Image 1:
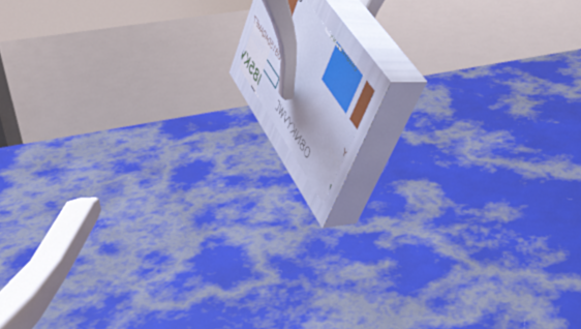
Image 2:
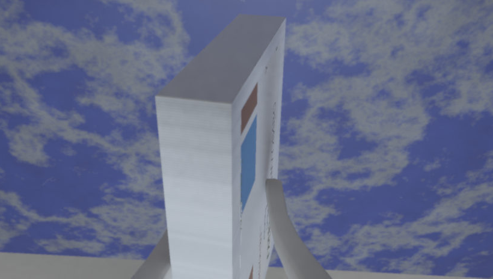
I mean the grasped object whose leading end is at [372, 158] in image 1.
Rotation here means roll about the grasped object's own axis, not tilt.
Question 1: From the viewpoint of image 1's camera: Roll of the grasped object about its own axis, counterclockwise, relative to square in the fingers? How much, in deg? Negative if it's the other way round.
-15.1

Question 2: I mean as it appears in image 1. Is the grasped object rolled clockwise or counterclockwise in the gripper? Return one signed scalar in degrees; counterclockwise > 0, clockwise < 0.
-15.1

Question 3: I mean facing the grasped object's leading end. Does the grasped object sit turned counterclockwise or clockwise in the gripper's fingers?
Clockwise

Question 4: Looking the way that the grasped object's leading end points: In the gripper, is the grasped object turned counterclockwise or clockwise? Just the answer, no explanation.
Counterclockwise
